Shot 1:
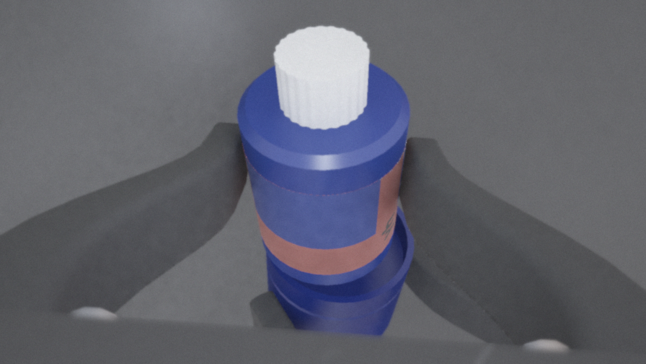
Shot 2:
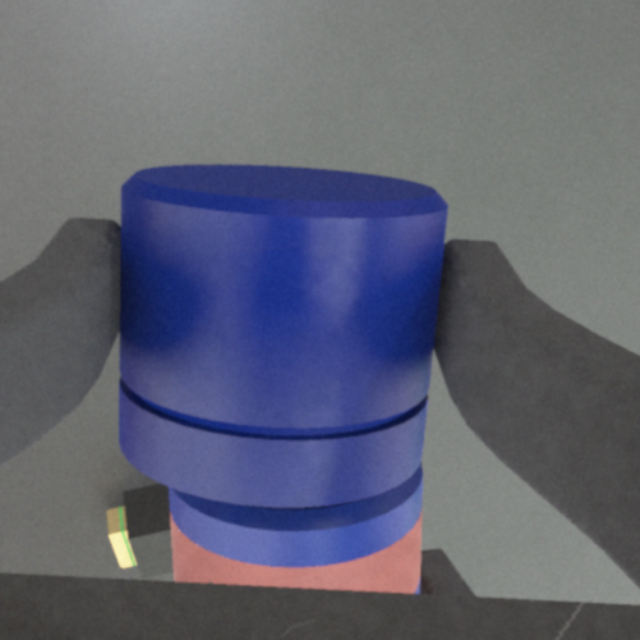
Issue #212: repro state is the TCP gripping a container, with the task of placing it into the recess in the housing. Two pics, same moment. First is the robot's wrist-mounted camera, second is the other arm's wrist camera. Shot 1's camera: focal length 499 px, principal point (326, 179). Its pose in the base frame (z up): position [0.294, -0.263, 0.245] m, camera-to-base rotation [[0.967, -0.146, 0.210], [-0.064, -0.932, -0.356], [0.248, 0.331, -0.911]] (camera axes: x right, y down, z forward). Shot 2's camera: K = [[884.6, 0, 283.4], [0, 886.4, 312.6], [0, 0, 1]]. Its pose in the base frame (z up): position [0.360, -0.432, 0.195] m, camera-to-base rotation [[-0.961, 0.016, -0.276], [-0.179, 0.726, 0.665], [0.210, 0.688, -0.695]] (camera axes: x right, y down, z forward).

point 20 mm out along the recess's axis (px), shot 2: (264, 559)
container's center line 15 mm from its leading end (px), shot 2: (296, 541)
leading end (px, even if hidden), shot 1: (327, 230)

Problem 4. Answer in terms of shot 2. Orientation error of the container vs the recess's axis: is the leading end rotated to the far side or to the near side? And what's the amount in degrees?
2° to the near side

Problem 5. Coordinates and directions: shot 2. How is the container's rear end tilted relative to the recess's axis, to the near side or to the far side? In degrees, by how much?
2° to the far side
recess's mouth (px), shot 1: (340, 235)
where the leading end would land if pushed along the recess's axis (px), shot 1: (326, 236)
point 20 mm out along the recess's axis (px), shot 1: (346, 191)
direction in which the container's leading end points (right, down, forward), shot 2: [-0.02, -0.96, -0.29]
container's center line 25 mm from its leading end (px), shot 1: (325, 172)

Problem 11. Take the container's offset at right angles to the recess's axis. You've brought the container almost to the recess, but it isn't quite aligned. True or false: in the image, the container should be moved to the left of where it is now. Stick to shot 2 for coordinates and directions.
True

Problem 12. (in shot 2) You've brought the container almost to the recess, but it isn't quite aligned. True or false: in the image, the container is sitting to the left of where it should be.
False
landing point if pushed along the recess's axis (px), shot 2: (296, 434)

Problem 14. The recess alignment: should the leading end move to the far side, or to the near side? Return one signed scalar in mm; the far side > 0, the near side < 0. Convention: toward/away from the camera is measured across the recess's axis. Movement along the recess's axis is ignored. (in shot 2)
-1.5
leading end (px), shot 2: (295, 452)

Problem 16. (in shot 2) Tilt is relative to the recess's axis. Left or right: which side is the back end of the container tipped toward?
Right

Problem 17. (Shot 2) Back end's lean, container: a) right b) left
a
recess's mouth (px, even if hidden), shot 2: (271, 437)
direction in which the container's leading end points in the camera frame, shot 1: [0.02, 0.66, 0.75]
